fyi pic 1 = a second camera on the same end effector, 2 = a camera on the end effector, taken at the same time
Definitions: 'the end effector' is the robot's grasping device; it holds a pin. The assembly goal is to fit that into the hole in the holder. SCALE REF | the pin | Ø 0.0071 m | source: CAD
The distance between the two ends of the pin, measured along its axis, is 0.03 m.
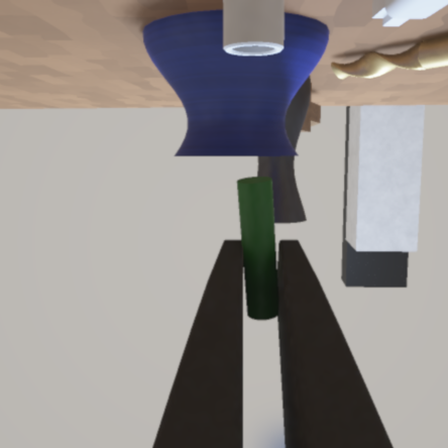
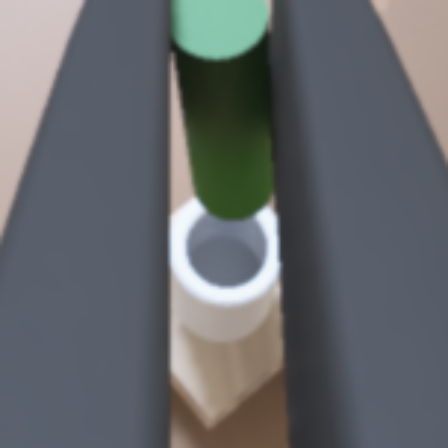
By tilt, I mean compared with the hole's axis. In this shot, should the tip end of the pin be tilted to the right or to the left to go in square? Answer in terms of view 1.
It should be tilted to the right.

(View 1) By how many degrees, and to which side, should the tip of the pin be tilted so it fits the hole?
4° to the right

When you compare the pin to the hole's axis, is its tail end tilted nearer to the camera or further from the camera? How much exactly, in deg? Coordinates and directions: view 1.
further, 8 degrees

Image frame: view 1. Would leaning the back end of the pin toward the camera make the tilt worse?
No

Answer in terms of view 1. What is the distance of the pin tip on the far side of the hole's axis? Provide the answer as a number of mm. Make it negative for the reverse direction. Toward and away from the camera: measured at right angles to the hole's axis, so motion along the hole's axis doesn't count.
-0.2

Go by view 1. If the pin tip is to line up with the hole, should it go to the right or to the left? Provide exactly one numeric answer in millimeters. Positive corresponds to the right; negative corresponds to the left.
-0.2
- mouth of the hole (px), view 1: (253, 50)
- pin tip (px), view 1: (254, 179)
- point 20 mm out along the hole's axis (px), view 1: (253, 154)
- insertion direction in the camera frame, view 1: [0.00, -0.99, -0.16]
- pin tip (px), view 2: (233, 182)
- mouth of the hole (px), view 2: (227, 246)
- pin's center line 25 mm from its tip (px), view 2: (220, 44)
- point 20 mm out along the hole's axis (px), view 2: (234, 195)
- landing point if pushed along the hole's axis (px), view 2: (225, 248)
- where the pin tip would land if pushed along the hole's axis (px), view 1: (254, 50)

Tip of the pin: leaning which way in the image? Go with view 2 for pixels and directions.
Right

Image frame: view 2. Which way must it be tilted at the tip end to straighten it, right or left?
left
